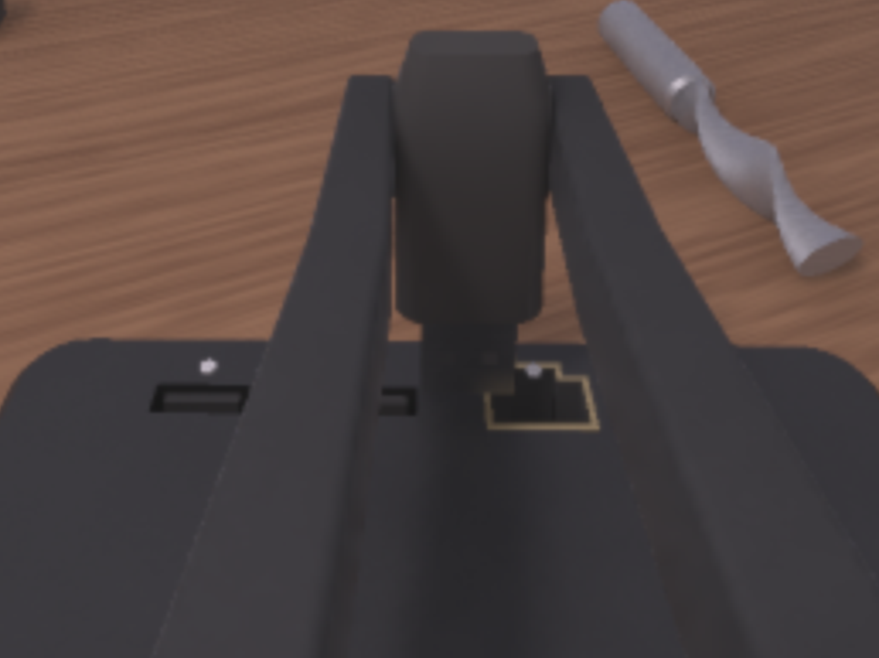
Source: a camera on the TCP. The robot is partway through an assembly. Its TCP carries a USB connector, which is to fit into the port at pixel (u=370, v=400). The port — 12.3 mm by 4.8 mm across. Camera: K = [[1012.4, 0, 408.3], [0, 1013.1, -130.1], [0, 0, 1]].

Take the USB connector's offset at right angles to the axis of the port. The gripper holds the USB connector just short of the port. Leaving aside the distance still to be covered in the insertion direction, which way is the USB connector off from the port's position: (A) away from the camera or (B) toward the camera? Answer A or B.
A
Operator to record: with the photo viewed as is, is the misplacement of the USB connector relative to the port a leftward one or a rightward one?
Rightward
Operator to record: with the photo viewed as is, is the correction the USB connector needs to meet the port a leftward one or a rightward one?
Leftward
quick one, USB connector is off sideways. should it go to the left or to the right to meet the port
to the left
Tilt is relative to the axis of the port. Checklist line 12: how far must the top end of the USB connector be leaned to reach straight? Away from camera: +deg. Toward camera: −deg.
2°
